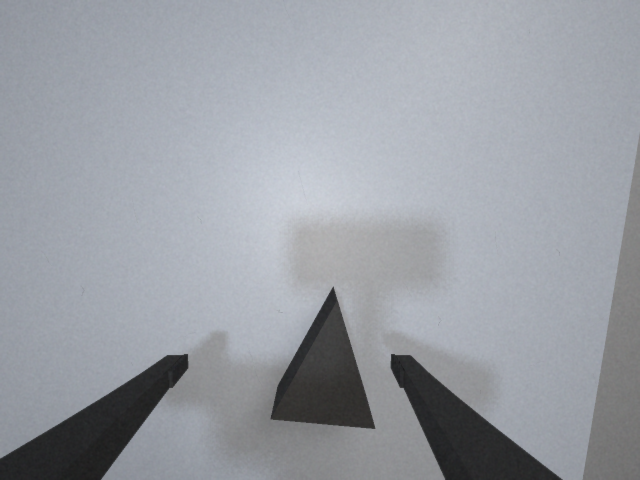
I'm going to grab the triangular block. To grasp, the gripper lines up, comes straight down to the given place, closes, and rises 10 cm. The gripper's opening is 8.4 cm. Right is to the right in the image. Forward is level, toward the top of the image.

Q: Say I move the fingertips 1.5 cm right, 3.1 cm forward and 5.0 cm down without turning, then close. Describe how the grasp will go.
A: The fingers miss it, and close on air.
